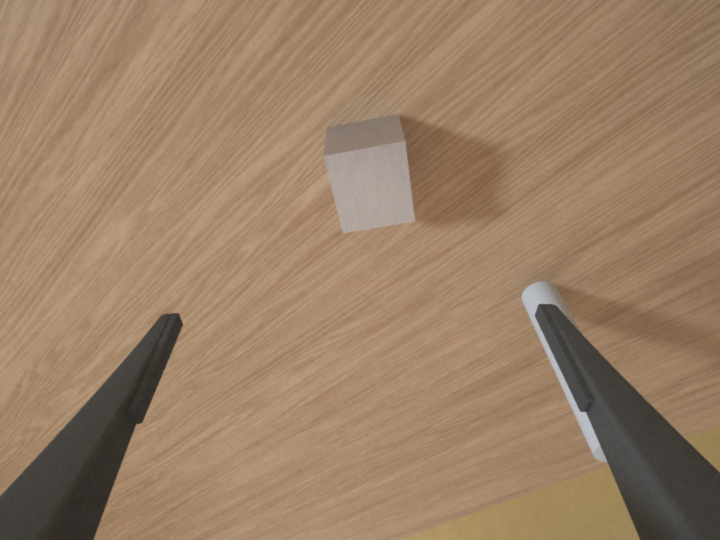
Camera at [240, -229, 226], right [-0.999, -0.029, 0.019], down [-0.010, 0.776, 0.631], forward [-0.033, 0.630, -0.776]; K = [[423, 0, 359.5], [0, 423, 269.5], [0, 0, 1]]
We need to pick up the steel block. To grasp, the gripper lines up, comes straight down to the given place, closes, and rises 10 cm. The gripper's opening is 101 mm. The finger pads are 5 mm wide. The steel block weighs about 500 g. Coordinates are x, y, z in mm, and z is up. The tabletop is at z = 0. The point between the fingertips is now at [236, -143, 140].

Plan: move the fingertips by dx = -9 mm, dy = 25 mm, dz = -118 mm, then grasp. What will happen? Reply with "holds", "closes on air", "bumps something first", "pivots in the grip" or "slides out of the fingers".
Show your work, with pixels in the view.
Open fingertips: [277, 192] and [464, 188]
Their height above the table: 22 mm
Way in: clear.
The fingers overlap it by 14 mm from their tips.
Width at the pads: 39 mm
Once gripped, the pads press on it about 10° from head-on.
Weight: about 500 g
Center of mass: [370, 174], 8 mm horizontally from the middle of where it's gripped
The pads can hold that.
Answer: holds
